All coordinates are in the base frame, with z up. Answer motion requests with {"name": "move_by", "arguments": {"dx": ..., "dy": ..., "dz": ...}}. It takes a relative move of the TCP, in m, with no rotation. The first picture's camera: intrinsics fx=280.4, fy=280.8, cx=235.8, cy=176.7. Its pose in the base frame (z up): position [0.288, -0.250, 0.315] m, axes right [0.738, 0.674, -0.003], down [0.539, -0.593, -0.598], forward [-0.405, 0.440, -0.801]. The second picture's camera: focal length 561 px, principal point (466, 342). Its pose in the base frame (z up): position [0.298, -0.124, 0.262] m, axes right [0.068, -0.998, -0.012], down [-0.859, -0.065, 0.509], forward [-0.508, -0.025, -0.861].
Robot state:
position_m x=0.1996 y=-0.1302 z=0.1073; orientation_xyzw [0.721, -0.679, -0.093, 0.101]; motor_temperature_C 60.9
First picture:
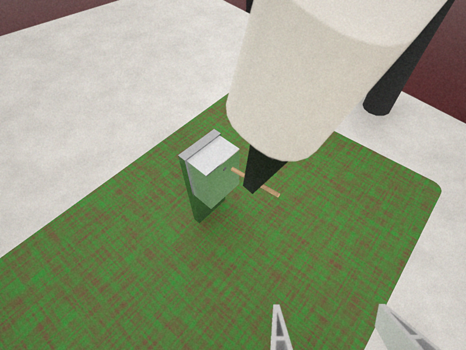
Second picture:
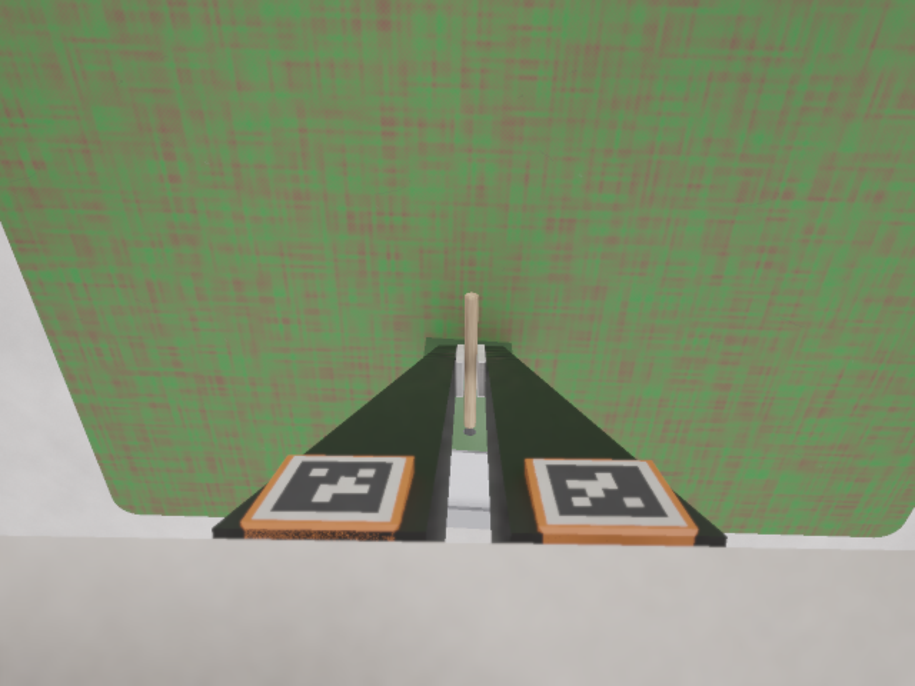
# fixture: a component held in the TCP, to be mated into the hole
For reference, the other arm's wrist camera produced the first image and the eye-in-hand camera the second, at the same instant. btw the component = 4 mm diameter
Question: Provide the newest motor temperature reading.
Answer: 60.9 C
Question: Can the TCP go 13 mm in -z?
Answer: {"name": "move_by", "arguments": {"dx": 0.0000, "dy": 0.0000, "dz": -0.0130}}
